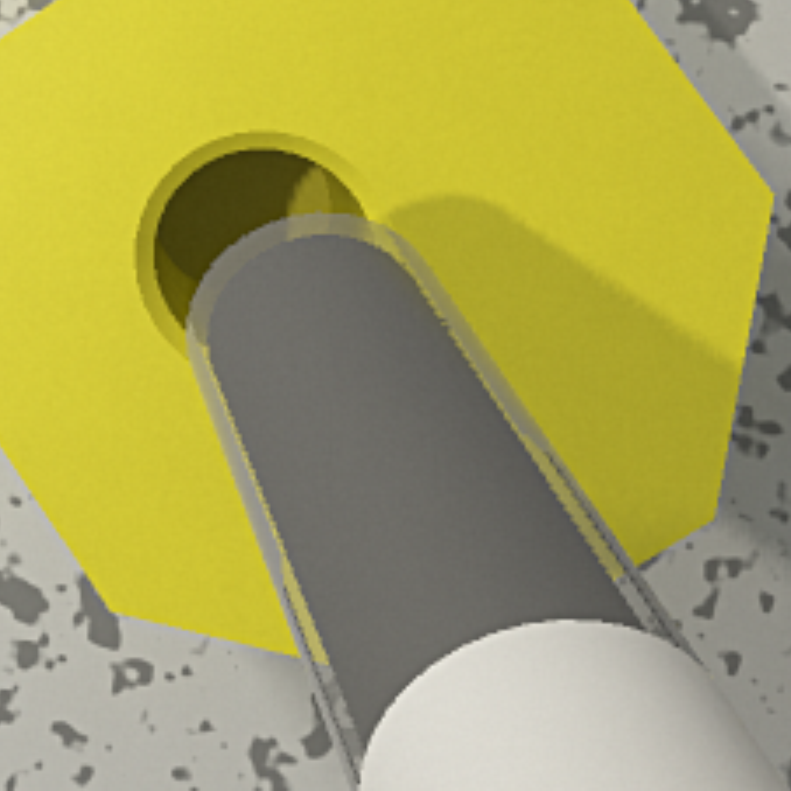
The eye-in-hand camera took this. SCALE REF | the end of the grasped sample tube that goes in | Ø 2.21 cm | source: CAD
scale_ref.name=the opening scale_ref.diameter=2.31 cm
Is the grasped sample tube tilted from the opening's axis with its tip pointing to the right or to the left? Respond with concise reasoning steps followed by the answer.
Tip at (311, 322)
50 mm back along its center line: (529, 741)
If it were straight, that would be at (391, 476)
The difference has a component of 146.3 px to the right
At about 17.59 px/mm, that's 146.3 / 17.59 = 8.3 mm
Its rear end leans asin(8.3 / 50) = 10° that way, so its tip points to the left
So: Left

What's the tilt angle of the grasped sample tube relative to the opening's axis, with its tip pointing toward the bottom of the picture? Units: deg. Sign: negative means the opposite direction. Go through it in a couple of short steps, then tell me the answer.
Tip at (311, 322)
50 mm back along its center line: (529, 741)
If it were straight, that would be at (391, 476)
The difference has a component of 275.9 px toward the bottom of the picture
At about 16.91 px/mm, that's 275.9 / 16.91 = 16.3 mm
Its rear end leans asin(16.3 / 50) = 19° that way, so its tip points toward the top of the picture
So: -19

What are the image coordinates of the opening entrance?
(264, 259)

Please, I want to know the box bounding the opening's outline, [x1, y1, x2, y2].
[154, 150, 378, 369]

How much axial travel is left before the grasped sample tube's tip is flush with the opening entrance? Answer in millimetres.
Unclear when looking along the axis: about 25 to 46 mm. A look from the side would settle it.

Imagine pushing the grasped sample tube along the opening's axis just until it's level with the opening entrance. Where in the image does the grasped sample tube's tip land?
(280, 263)

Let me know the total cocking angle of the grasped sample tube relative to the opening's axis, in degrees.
21°

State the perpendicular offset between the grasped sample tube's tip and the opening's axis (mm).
1.6 mm
